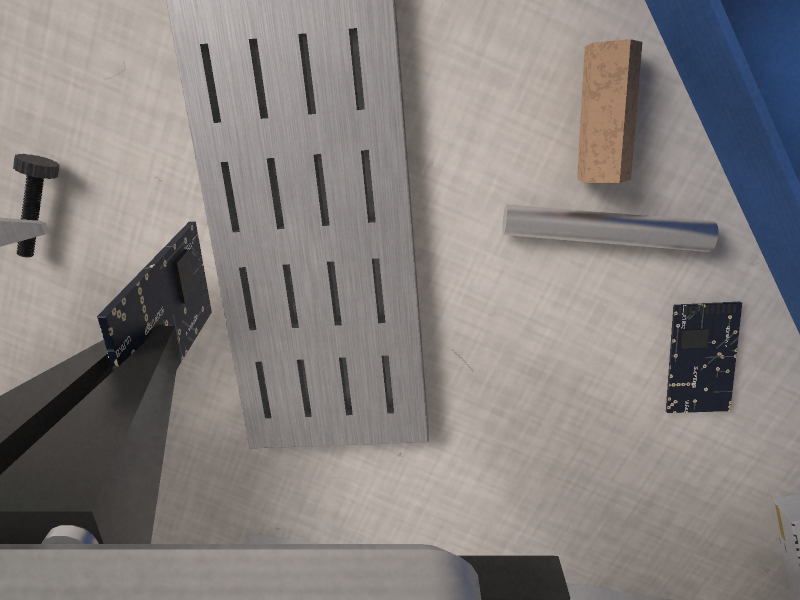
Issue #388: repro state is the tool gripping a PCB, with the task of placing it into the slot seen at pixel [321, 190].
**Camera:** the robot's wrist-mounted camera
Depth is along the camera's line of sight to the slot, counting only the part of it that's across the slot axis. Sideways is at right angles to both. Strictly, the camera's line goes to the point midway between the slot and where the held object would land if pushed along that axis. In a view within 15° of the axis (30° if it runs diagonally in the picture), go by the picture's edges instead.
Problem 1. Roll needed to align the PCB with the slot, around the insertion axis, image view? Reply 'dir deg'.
ccw 5
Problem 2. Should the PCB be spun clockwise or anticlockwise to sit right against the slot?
anticlockwise
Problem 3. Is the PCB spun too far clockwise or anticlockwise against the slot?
clockwise
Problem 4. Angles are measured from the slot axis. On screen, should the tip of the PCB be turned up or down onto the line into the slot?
down
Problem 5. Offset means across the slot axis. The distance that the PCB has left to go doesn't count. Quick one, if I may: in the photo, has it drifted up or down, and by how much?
Down, 1.0 mm
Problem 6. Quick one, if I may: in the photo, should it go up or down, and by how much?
Up, 1.0 mm
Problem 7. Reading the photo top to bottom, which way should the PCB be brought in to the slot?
Toward the top
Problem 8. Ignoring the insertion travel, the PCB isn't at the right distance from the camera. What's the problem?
It's too far from the camera.
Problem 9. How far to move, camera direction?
18.7 mm toward the camera.
